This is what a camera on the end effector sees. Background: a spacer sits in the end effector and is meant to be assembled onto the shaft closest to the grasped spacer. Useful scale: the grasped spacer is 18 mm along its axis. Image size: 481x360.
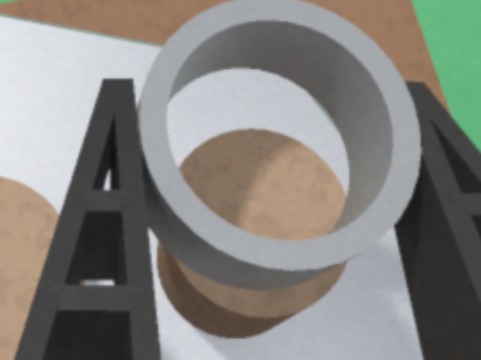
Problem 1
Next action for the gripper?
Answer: Swing the spacer's top 5 degrees left, pivoting on its lower end. Move the spacer 0.001 m right and 0.006 m down in the image. Then slide it straight on.
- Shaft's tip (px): [257, 219]
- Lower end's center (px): [249, 162]
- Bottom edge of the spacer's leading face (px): [261, 290]
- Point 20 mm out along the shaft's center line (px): [279, 188]
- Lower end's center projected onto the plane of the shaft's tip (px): [245, 169]
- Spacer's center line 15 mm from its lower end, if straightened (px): [263, 133]
